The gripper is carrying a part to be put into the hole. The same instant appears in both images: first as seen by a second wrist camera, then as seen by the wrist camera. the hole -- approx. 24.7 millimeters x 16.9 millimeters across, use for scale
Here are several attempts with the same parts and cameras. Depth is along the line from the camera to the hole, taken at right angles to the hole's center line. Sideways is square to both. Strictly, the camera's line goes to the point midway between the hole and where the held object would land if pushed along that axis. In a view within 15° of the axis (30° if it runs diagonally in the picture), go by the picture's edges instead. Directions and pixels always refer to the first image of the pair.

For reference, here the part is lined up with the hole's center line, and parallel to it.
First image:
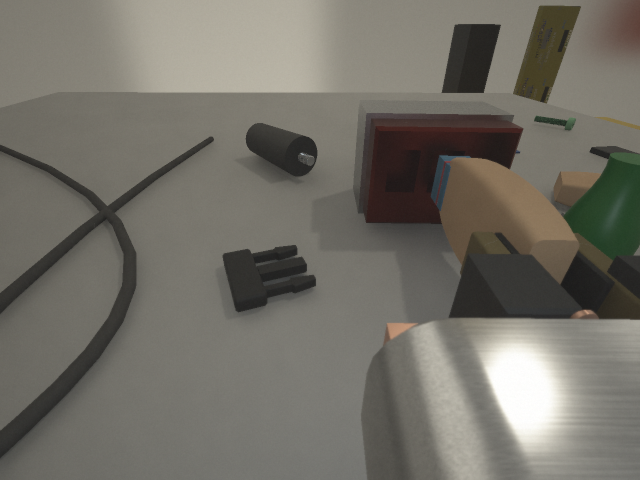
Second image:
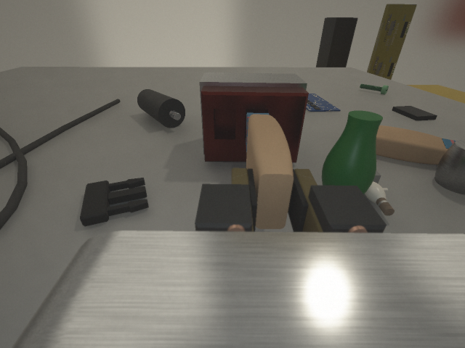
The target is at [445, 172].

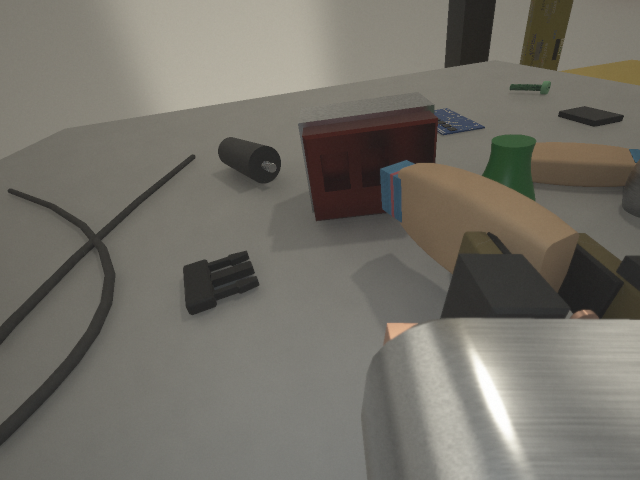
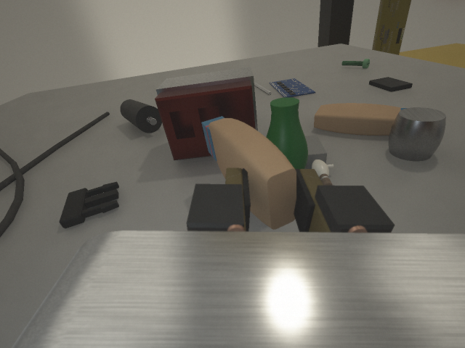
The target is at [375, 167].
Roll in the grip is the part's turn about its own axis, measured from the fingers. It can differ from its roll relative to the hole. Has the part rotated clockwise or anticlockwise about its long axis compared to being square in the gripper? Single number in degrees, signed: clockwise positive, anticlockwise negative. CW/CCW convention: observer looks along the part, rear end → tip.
-10
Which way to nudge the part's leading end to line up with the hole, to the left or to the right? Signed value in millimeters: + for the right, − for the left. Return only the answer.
-6

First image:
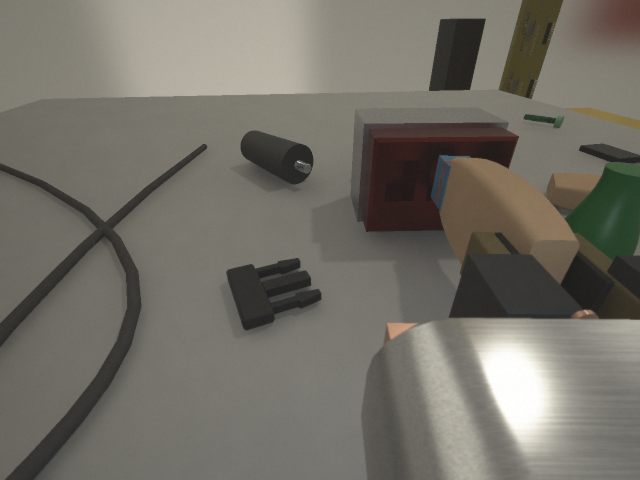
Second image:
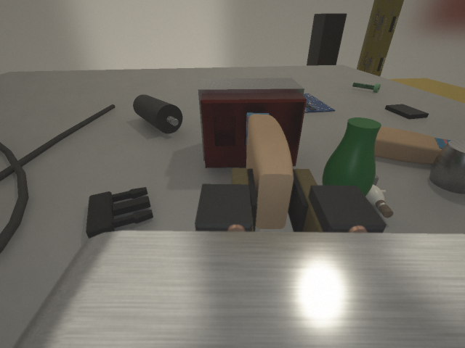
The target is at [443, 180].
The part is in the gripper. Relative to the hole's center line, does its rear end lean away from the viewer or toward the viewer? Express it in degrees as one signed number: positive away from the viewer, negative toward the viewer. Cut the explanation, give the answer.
-2
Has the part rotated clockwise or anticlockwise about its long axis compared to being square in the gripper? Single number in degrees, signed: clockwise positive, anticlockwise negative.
0
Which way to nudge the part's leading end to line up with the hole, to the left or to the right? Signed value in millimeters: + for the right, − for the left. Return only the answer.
-4

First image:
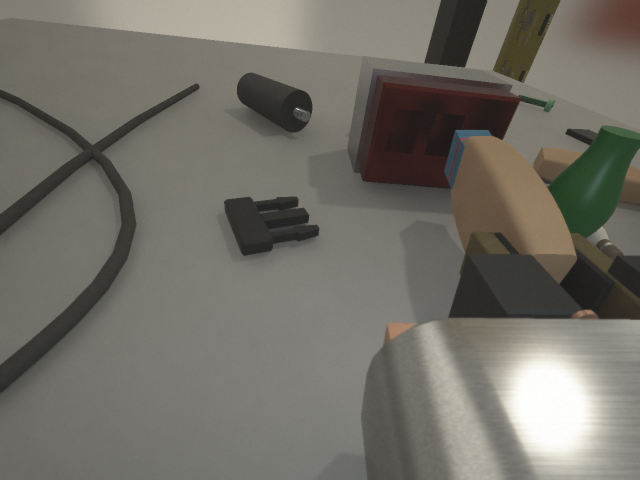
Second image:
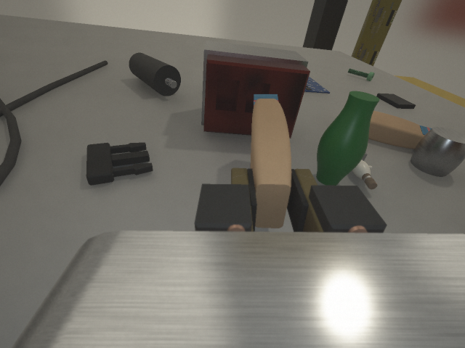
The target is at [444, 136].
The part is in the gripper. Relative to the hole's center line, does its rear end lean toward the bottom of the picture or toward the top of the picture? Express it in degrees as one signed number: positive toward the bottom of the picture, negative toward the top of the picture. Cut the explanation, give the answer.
6
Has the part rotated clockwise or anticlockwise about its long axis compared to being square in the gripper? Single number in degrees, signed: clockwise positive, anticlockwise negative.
-2
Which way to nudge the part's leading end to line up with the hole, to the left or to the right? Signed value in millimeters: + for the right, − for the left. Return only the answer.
-2

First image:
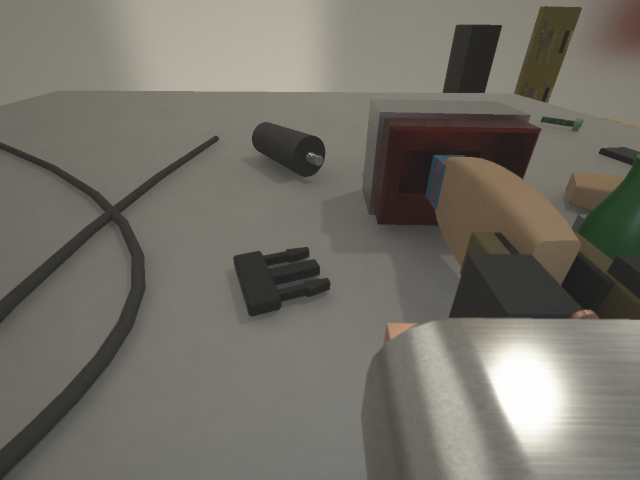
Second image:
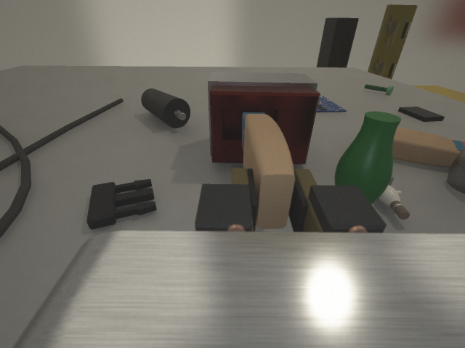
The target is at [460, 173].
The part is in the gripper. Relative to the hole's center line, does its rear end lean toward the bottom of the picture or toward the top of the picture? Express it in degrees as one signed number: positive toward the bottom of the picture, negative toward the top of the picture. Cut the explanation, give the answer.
0
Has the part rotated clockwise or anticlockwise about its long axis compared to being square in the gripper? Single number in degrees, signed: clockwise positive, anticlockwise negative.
0
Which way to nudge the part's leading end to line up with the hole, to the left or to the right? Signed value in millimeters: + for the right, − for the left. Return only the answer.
10
